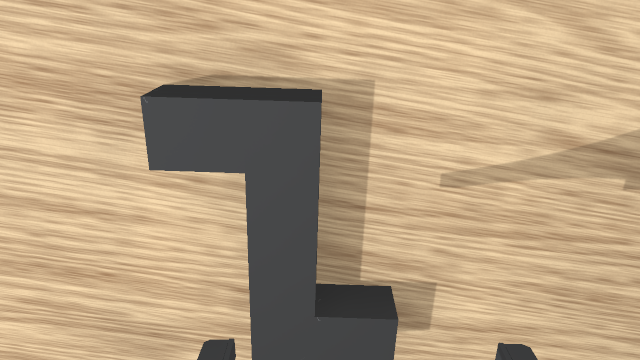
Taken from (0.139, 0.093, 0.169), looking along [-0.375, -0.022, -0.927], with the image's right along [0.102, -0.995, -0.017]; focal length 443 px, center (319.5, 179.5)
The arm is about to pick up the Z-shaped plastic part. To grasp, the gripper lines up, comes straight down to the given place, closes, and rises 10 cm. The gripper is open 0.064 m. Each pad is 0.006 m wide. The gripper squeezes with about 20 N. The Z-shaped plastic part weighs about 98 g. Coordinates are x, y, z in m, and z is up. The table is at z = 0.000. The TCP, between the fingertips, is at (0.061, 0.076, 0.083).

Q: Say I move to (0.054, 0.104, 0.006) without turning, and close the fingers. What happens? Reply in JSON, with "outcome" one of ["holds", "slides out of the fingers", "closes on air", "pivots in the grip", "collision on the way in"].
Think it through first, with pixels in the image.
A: Open fingertips: (202, 219) and (357, 221)
Their height above the table: 0.006 m
Way in: clear.
The fingers overlap it by 0.017 m from their tips.
Width at the pads: 0.026 m
Once gripped, the pads press on it head-on.
Weight: about 98 g
Center of mass: (284, 235), 0.004 m horizontally from the middle of where it's gripped
The pads can hold that.
Answer: {"outcome": "holds"}

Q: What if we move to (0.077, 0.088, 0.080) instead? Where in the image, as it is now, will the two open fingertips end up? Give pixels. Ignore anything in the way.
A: (188, 280) and (456, 284)
